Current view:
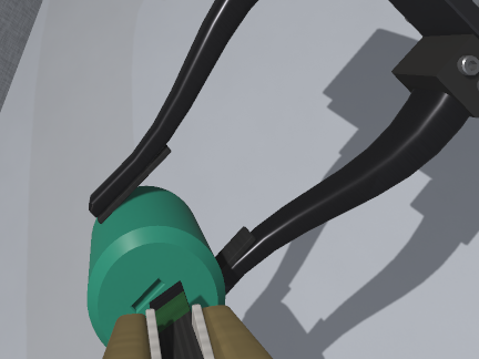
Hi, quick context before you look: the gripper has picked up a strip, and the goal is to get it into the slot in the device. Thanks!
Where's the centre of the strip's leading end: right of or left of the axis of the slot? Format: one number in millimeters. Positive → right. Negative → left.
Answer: +3.8

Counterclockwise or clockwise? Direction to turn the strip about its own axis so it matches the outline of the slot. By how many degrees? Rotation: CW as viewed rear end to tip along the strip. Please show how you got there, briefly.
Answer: Across its tip, its midline runs from [149, 303] to [180, 281]
Matched to the slot, that would run from [152, 307] to [178, 278]
So it's rolled about 11° clockwise
Answer: counterclockwise, 11°

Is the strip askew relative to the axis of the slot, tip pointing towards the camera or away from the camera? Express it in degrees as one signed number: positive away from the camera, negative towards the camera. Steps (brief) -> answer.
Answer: If it were straight, the strip would be seen about 34° from end-on
It's seen about 28° from end-on
Its rear end leans 34 - 28 = 6° towards the camera, so its tip points away from the camera
Answer: +6

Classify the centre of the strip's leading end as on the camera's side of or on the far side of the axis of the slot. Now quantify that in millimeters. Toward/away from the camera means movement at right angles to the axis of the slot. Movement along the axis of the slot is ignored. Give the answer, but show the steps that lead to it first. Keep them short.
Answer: Tip at [165, 292], slot at [147, 295]
Gap along the axis ≈ 7.7 mm
Pushed straight in, it lands at [160, 269]
Its miss has a component of 22.7 px towards the camera
Scale that way ≈ 4.6 px/mm
Offset = 22.7 / 4.6 = 4.9 mm
Answer: camera's side, 4.9 mm
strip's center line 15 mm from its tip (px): [177, 343]
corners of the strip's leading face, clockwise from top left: [149, 302], [180, 280], [181, 282], [150, 305]
